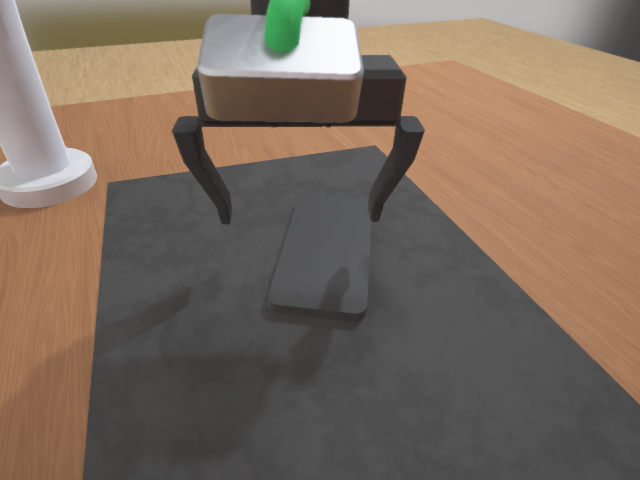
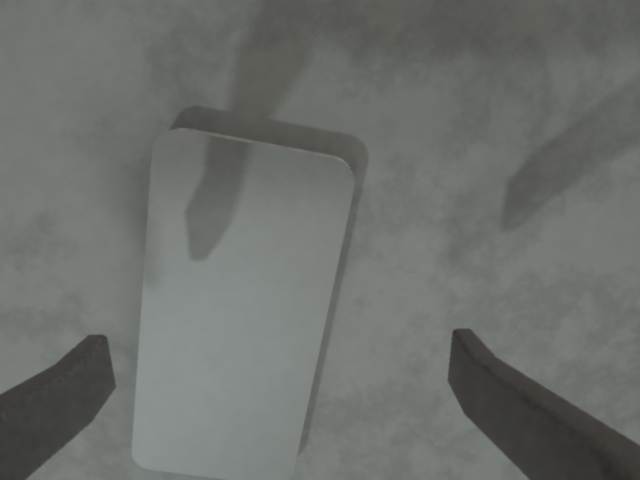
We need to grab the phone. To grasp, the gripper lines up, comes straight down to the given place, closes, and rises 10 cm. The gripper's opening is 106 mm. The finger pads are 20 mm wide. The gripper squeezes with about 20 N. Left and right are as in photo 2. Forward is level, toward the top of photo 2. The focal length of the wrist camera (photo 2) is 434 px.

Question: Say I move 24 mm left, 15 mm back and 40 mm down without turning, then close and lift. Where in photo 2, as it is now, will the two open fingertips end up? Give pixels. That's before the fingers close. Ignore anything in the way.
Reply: (100, 338) and (359, 334)

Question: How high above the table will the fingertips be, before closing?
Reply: 6 mm

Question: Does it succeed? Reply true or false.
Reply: true
